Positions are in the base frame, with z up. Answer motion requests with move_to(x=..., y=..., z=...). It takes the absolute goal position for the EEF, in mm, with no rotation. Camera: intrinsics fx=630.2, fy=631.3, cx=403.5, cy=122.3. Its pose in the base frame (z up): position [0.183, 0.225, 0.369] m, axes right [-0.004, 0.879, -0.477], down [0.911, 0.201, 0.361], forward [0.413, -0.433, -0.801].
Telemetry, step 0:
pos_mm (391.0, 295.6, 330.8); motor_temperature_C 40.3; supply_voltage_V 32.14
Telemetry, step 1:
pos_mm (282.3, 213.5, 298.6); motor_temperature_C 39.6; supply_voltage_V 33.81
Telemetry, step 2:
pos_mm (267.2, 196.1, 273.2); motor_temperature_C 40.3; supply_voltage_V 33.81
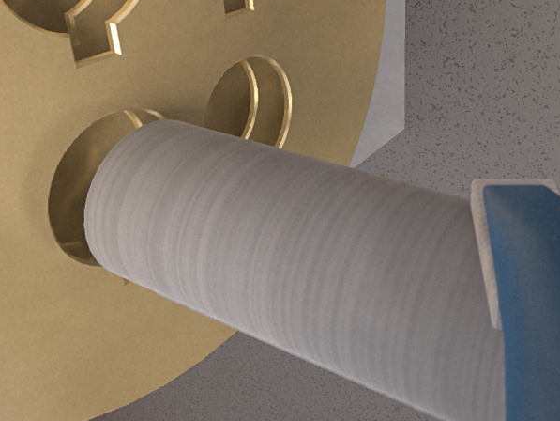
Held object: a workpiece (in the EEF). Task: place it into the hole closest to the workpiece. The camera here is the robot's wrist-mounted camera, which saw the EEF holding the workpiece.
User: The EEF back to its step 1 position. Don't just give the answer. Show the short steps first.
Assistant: Now at (267.2, 196.1, 273.2)
Move by (15.1, 17.4, 25.4)
x: 267.2 + 15.1 = 282.3
y: 196.1 + 17.4 = 213.5
z: 273.2 + 25.4 = 298.6
So: move_to(x=282.3, y=213.5, z=298.6)
